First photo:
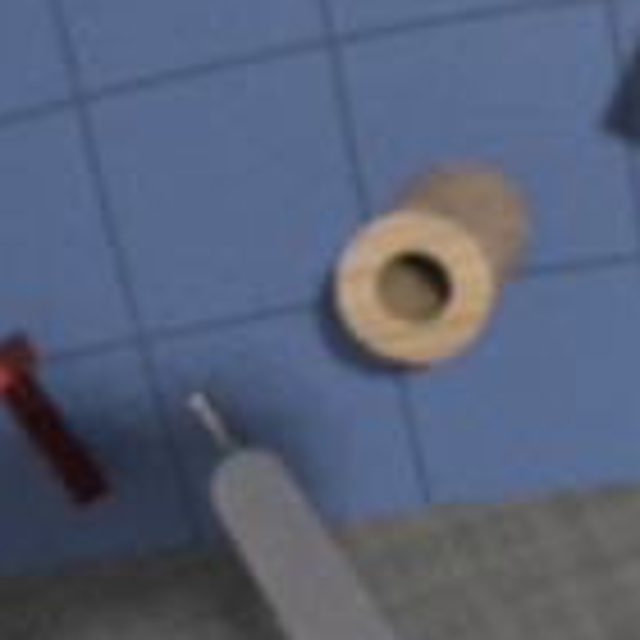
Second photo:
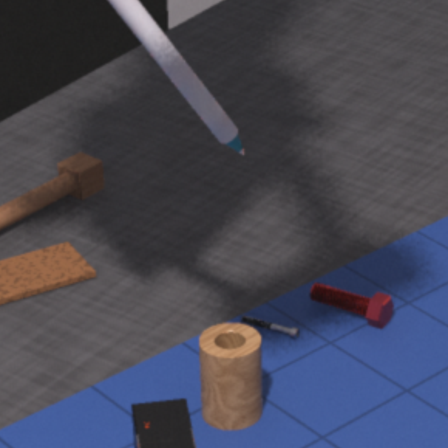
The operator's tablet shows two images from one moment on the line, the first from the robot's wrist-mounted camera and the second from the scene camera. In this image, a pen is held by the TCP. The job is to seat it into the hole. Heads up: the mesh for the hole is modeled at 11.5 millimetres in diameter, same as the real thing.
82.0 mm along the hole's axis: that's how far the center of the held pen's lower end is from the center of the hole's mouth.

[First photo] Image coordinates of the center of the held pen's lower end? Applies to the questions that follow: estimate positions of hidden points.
(223,442)
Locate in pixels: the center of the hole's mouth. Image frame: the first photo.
(413,288)
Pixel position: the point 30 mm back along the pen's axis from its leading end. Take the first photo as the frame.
(307,582)
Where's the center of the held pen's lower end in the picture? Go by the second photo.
(243,154)
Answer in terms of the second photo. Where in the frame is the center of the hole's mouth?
(230,340)
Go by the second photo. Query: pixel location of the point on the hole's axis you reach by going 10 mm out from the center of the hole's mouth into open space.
(229,317)
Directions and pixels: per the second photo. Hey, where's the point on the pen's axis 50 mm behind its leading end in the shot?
(163,52)
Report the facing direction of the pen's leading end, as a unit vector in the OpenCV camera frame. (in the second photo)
[0.44, 0.62, 0.65]
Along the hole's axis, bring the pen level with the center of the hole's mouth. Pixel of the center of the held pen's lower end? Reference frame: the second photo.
(247,352)
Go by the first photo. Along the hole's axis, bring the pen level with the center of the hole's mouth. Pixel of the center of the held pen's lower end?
(402,221)
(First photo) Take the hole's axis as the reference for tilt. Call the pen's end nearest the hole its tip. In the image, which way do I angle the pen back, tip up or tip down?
Tip down
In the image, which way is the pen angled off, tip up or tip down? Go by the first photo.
Tip up
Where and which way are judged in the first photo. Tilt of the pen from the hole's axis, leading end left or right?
left
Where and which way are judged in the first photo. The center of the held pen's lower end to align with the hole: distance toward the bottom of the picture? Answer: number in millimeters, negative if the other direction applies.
10.4
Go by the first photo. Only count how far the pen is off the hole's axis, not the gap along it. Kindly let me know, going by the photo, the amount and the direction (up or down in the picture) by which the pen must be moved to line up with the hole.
Down, 10.4 mm
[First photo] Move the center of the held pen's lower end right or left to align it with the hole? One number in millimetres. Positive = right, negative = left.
0.4
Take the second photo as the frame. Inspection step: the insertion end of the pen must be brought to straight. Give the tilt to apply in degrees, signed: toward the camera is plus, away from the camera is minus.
12°
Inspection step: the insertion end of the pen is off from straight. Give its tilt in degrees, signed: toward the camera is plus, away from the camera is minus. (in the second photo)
-12°
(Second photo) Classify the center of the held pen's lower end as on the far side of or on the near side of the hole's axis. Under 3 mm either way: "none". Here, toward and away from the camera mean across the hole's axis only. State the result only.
near side
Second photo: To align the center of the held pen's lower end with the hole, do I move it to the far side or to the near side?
far side
